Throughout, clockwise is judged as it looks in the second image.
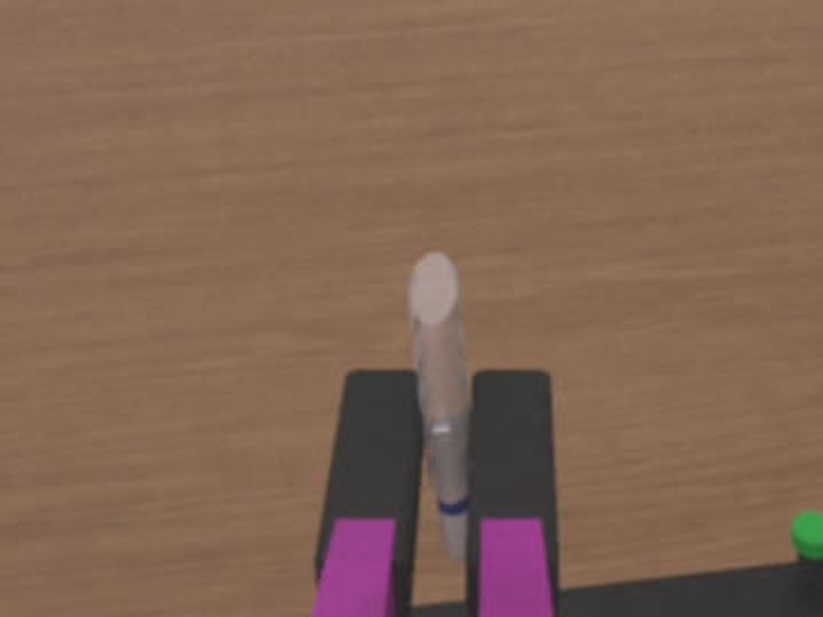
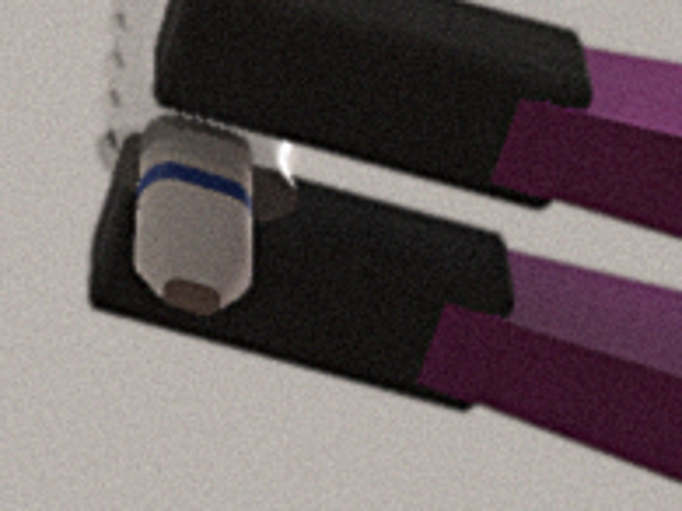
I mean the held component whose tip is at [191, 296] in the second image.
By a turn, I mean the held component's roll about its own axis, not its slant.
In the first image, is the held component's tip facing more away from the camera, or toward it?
Away
